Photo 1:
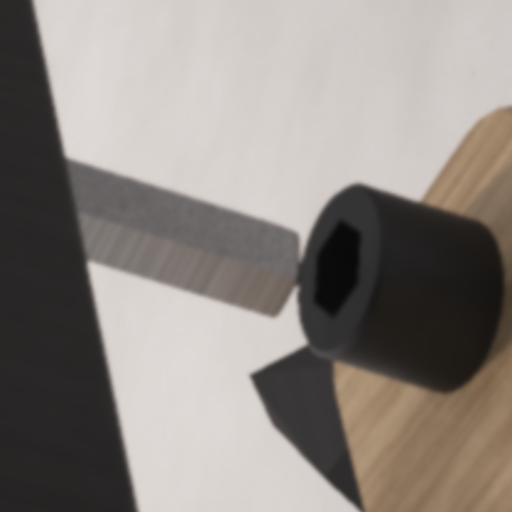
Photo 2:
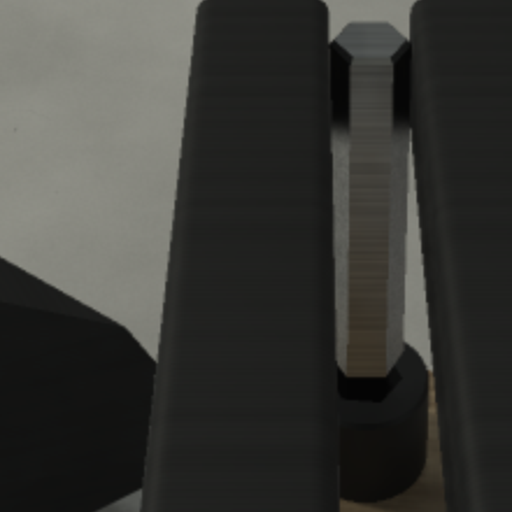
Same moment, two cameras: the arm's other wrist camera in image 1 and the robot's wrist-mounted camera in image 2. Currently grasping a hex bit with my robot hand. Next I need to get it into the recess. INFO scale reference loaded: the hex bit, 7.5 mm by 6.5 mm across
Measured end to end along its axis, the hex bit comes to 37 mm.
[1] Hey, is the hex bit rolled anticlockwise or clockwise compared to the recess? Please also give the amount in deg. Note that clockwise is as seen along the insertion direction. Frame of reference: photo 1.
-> 6 degrees anticlockwise

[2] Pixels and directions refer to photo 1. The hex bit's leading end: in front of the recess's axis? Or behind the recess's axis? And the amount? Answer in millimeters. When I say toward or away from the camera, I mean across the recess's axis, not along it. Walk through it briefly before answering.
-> Photo 1: leading end at (281, 272), recess at (337, 268)
Photo 2: leading end at (365, 354), recess at (364, 375)
Let g be the gap along the axis, d the offset away from photo 1's camera, and s the offset downward in photo 1
s ≈ 1.5 mm
In photo 1 it looks 3.8 mm out along the axis: 0.9 g + 0.44 d = 3.8
In photo 2 it looks 0.1 mm across the axis (right is positive): -0.58 d - 0.81 s = 0.1
Solving: g = 5.3 mm, d = -2.3 mm
=> 2.3 mm in front

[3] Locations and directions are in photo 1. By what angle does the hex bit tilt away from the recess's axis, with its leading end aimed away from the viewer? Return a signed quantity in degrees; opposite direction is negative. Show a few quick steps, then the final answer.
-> Leading end at (281, 272)
10 mm back along its center line: (158, 233)
If it were straight, that would be at (158, 233)
The difference has a component of 0.0 px away from the viewer
At about 5.19 px/mm, that's 0.0 / 5.19 = 0.0 mm
Its tail end leans asin(0.0 / 10) = 0° that way
=> 0

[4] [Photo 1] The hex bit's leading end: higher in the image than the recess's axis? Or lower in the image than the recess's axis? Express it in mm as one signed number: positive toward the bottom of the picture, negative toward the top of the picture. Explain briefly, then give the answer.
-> Leading end at (281, 272), recess at (337, 268)
Gap along the axis ≈ 5.3 mm
Pushed straight in, it lands at (345, 292)
Its miss has a component of 20.5 px toward the bottom of the picture
Scale that way ≈ 13.63 px/mm
Offset = 20.5 / 13.63 = 1.5 mm
=> 1.5
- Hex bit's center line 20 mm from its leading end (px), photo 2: (368, 190)
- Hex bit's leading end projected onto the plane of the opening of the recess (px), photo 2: (364, 395)
